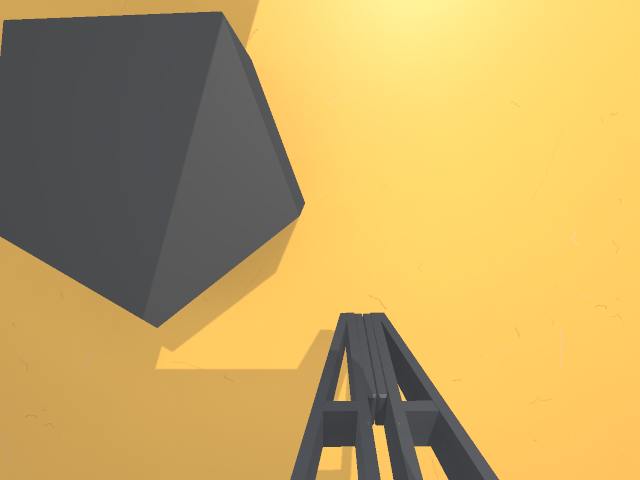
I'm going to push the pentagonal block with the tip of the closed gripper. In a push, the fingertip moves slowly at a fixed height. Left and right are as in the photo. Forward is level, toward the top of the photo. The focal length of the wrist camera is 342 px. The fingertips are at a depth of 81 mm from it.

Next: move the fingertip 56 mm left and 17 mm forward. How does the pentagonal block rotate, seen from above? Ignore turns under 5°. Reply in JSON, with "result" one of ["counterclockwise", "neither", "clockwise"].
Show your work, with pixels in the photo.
The push goes from (361, 326) to (117, 257).
In the photo, it goes mostly left.
The center of mass is at (165, 169).
The push's line passes below the center of mass.
Pushing left, below the center of mass, turns it clockwise.
Answer: {"result": "clockwise"}
